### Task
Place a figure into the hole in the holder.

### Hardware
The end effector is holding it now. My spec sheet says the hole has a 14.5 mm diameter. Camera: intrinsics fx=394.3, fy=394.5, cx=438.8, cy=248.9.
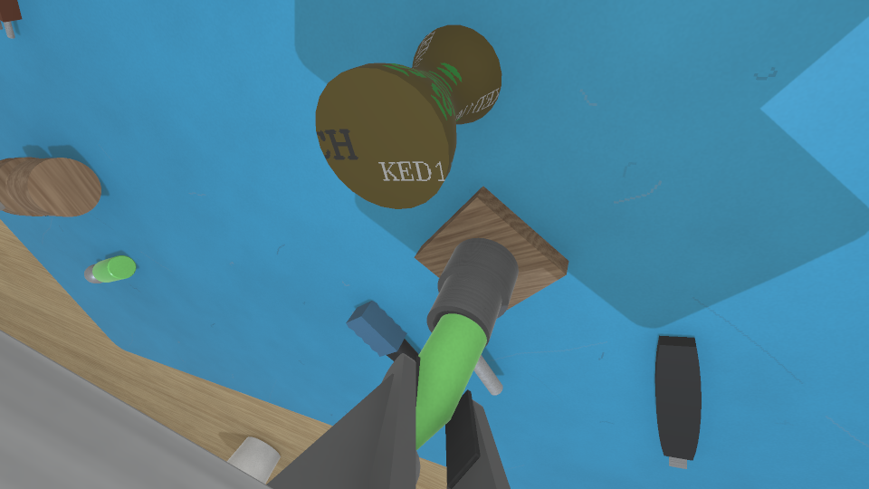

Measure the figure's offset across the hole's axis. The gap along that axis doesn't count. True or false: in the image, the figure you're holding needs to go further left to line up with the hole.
True
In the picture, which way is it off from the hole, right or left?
right
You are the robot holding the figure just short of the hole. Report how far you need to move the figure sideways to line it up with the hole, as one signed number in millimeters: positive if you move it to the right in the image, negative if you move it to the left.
-1.6 mm
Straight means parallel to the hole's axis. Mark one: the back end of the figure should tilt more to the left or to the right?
right
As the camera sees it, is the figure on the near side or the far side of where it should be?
the near side
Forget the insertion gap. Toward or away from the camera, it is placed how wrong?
Too much toward the camera
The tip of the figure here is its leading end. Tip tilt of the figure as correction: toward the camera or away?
As correction, the tip should be tilted 5° away from the camera.
